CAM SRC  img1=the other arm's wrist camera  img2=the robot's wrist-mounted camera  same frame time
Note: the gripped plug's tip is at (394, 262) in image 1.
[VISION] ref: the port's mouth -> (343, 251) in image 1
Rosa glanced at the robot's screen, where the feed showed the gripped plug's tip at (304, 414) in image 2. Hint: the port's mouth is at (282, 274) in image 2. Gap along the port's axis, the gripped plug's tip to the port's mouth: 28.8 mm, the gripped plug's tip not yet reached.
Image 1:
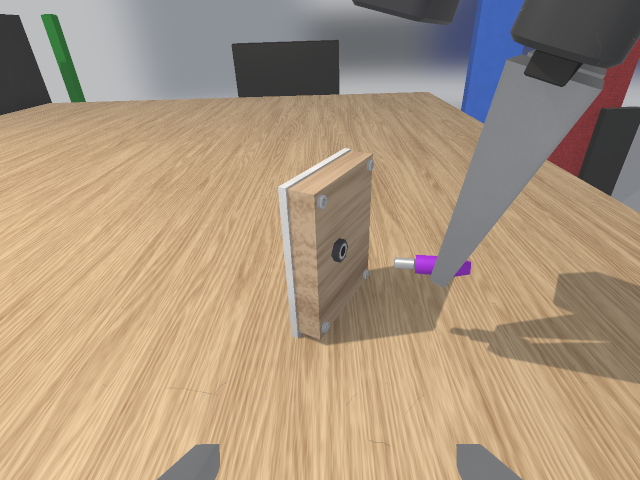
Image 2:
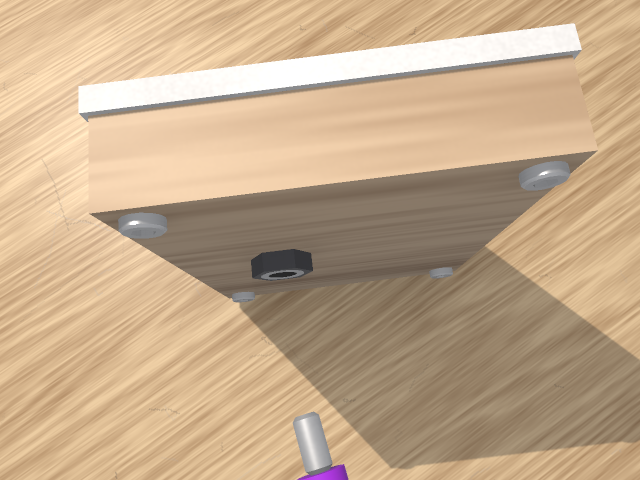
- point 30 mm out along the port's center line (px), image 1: (395, 264)
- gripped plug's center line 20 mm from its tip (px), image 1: (434, 265)
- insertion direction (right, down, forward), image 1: [-0.87, -0.22, 0.44]
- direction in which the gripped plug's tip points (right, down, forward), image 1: [-0.94, -0.05, 0.34]
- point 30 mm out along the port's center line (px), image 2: (297, 421)
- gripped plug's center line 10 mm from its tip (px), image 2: (318, 466)
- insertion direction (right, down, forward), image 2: [-0.12, -0.96, 0.24]
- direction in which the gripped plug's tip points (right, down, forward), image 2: [-0.29, -0.90, 0.34]
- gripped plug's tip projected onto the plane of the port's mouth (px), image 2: (290, 273)
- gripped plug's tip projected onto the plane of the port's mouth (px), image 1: (344, 249)

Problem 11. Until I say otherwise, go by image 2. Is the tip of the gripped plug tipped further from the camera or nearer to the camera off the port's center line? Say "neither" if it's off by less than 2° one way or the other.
further

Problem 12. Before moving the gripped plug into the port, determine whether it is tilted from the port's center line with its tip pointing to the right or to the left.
left

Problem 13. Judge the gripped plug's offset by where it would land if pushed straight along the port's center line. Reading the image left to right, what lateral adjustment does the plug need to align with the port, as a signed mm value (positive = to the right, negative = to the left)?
-1.6 mm

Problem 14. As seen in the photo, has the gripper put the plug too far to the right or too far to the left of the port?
It has put it too far to the right.
